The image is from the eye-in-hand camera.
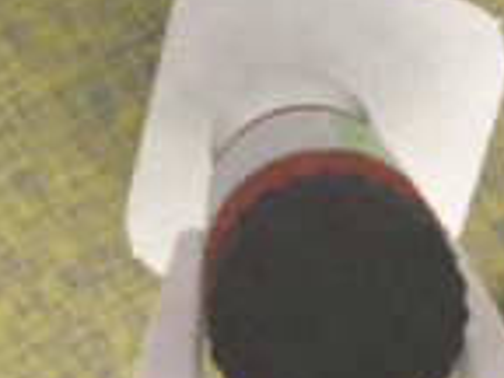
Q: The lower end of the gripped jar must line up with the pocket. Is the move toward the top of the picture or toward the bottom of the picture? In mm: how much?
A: 0 mm
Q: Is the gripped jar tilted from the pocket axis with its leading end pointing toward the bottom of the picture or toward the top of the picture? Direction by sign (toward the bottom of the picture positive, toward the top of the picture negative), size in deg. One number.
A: 0
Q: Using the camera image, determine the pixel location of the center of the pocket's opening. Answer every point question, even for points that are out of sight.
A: [293, 149]
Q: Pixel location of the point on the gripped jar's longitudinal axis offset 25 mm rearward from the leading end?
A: [317, 241]
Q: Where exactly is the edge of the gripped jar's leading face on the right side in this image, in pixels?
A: [391, 199]
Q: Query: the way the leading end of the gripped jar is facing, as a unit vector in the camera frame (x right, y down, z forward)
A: [0.01, -0.28, 0.96]
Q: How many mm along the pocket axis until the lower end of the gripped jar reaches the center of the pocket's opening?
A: Unclear when looking along the axis: about 36 to 58 mm. A side view would settle it.
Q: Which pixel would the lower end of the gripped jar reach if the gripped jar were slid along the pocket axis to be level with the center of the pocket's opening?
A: [291, 149]
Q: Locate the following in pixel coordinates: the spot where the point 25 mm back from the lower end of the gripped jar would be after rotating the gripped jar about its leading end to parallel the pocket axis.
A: [317, 241]
